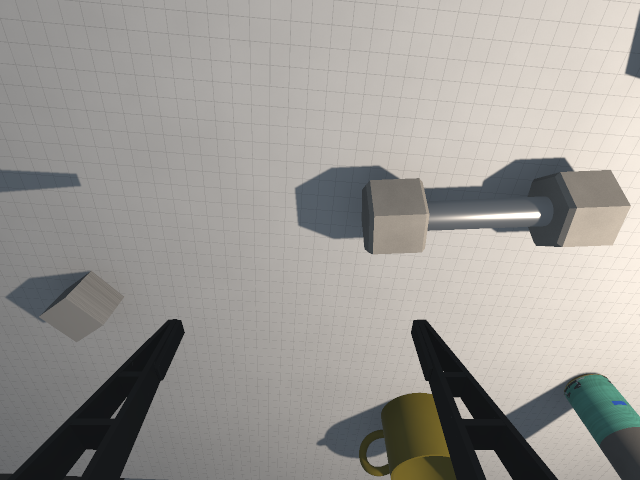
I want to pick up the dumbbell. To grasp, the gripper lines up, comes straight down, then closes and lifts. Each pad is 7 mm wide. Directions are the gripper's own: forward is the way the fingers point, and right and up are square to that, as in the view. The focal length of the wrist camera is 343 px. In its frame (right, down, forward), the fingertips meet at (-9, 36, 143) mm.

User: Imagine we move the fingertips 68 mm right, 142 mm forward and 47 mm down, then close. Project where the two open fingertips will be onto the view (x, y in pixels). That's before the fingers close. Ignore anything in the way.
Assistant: (333, 244) and (446, 244)

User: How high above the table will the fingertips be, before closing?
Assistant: 31 mm

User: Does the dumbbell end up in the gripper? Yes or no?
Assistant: No

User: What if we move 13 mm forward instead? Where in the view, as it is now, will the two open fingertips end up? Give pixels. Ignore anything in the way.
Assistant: (193, 304) and (404, 305)

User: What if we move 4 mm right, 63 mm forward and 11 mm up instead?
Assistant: (225, 228) and (395, 229)

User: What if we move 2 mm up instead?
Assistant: (182, 323) and (412, 323)

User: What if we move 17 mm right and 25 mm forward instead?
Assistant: (236, 288) and (435, 288)

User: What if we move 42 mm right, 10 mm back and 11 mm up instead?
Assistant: (280, 323) and (532, 324)

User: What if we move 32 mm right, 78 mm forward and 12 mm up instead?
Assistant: (278, 214) and (438, 214)

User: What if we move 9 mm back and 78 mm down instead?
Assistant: (208, 450) and (394, 450)

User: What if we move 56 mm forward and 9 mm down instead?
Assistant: (220, 264) and (387, 265)
